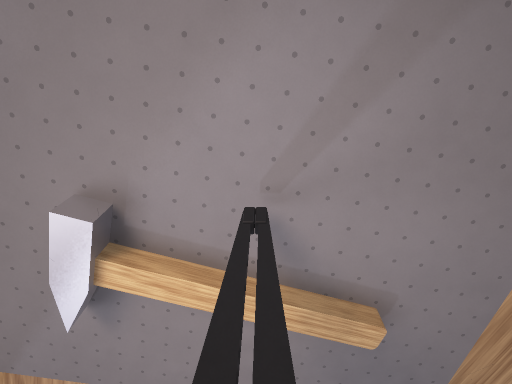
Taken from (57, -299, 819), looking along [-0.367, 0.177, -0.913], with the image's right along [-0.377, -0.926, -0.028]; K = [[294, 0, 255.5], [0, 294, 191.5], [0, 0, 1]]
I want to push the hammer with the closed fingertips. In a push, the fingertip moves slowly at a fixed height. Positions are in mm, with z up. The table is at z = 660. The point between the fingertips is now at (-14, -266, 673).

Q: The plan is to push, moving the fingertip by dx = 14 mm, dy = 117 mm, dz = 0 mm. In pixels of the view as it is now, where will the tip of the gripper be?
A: (70, 255)

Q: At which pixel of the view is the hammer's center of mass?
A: (102, 262)

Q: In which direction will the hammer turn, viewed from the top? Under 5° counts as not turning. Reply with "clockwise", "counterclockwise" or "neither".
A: counterclockwise
